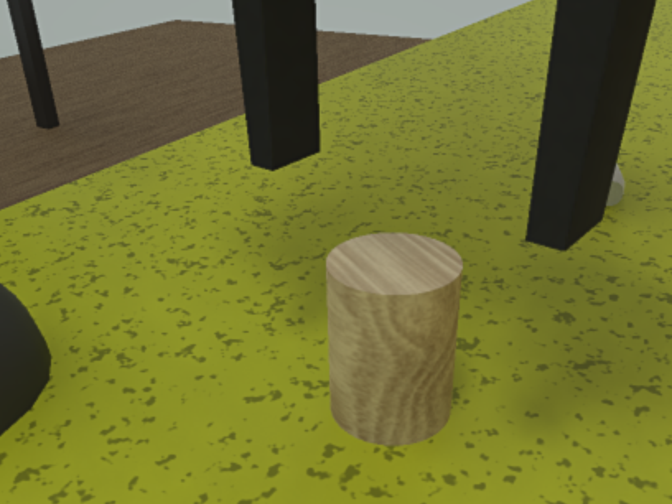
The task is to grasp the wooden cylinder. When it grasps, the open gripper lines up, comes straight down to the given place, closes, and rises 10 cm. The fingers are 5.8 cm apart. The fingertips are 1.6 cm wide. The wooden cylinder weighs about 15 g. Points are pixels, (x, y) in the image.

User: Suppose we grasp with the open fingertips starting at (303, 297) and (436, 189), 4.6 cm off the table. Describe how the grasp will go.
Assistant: The fingers miss it, and close on air.
